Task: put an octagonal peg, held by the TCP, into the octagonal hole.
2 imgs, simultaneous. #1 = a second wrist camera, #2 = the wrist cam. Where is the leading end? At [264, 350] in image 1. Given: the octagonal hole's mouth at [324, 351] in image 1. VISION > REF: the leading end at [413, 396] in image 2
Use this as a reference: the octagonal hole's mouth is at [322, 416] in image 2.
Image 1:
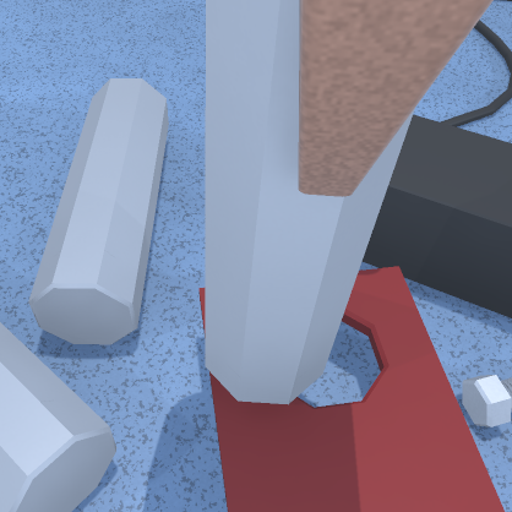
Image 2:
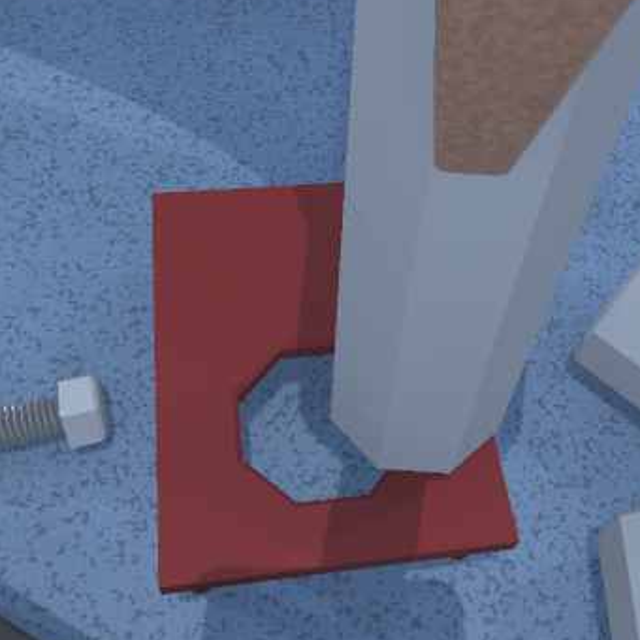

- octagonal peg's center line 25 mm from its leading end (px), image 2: [431, 316]
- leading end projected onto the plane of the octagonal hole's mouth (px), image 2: [410, 406]
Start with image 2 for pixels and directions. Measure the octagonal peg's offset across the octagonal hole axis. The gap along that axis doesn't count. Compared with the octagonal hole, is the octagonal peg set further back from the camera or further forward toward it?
Further back
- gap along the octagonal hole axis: 4.4 mm
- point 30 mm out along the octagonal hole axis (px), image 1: [340, 277]
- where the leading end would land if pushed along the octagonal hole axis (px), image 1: [263, 360]
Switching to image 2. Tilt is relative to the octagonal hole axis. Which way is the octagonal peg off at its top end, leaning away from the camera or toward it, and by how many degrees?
Away from the camera, 3°
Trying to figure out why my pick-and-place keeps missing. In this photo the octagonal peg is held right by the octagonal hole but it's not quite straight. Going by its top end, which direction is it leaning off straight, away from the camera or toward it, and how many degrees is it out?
Away from the camera, 3°
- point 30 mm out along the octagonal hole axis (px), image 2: [334, 334]
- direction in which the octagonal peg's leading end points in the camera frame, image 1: [-0.05, 0.61, 0.79]
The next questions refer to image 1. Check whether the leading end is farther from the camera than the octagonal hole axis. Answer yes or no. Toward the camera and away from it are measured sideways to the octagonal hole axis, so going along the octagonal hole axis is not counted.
no
